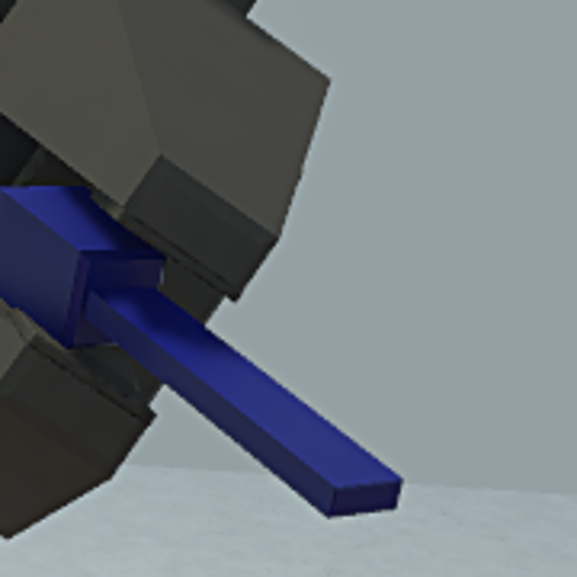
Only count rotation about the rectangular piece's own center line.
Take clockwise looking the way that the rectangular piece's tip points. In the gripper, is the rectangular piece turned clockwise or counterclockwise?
clockwise
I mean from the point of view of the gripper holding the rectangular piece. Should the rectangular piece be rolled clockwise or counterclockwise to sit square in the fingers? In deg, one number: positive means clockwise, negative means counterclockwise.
-29
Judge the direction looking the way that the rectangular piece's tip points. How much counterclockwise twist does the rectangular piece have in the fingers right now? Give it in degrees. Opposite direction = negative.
-29
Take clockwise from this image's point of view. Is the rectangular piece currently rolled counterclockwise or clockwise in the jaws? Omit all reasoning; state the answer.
counterclockwise
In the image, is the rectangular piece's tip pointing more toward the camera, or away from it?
toward
